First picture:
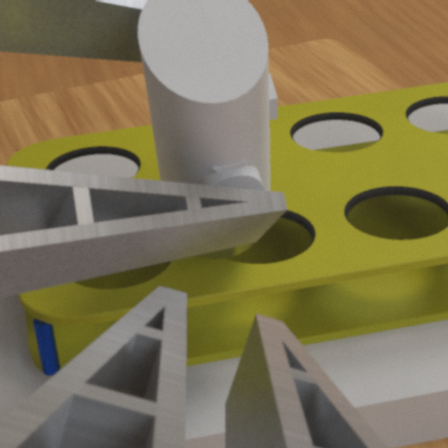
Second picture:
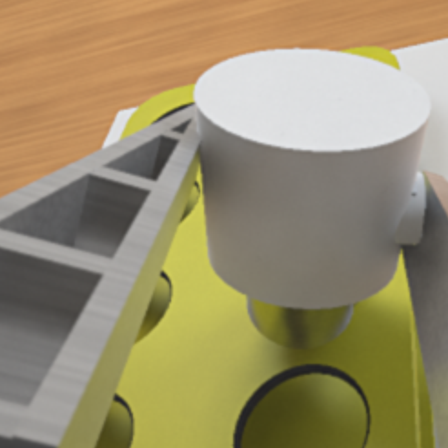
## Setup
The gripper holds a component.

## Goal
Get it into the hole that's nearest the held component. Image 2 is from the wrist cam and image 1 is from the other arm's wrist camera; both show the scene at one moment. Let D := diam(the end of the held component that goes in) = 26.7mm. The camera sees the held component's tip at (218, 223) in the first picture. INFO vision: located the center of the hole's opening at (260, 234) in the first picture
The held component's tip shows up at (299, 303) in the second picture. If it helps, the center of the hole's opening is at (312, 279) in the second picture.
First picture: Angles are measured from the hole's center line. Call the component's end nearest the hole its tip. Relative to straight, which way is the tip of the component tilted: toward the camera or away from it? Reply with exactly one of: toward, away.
away
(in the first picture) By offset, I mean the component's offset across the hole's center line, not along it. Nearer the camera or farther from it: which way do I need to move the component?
Farther from it.
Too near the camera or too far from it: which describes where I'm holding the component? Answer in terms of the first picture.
Too near the camera.
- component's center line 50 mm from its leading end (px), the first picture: (207, 93)
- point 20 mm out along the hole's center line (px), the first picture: (258, 172)
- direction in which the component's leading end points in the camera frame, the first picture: [0.06, 0.56, 0.82]
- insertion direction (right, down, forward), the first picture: [0.06, 0.82, 0.57]
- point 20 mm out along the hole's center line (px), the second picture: (289, 227)
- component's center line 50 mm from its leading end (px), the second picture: (308, 163)
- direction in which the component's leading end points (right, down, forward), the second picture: [-0.04, 0.72, 0.69]
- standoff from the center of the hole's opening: 5.3 mm
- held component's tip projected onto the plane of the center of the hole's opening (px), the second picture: (306, 316)
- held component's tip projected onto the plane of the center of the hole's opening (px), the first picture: (219, 239)
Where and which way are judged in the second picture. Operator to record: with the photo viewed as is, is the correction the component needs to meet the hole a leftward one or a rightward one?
Rightward
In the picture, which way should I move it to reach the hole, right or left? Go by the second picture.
right
